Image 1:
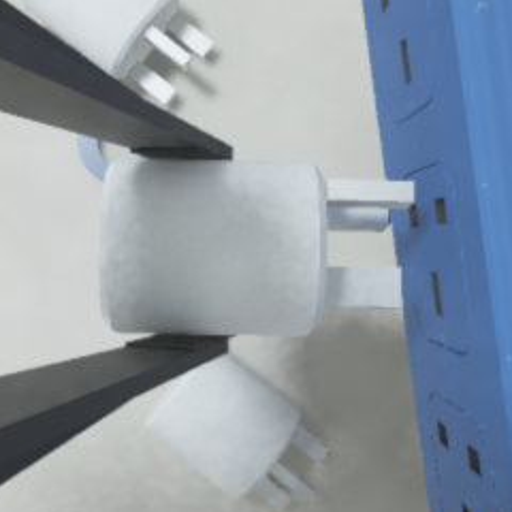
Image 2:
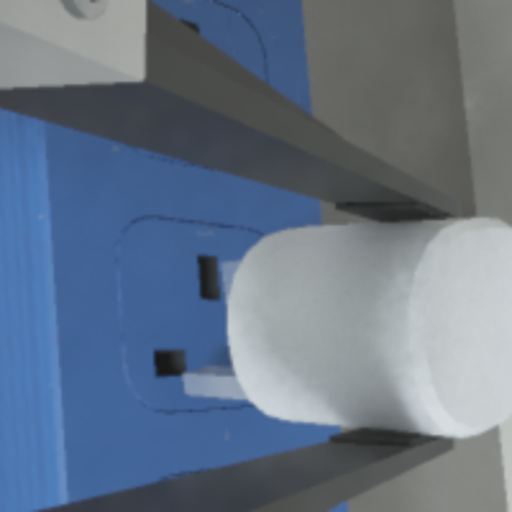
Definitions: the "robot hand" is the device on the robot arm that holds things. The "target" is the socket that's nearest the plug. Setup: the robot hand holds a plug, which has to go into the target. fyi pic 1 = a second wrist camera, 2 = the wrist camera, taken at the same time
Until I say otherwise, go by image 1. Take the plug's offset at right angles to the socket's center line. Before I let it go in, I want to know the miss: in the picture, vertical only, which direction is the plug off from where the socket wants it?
Up
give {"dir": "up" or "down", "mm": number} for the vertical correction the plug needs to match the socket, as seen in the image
{"dir": "down", "mm": 2}
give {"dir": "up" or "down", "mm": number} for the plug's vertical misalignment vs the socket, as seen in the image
{"dir": "up", "mm": 2}
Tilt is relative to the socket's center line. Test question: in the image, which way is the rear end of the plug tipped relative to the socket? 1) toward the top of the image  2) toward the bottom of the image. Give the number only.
1
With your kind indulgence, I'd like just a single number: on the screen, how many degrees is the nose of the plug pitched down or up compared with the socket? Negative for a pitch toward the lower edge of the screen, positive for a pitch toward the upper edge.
-9°
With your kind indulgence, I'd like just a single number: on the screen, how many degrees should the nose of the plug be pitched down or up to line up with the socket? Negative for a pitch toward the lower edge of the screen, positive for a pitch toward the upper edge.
+9°
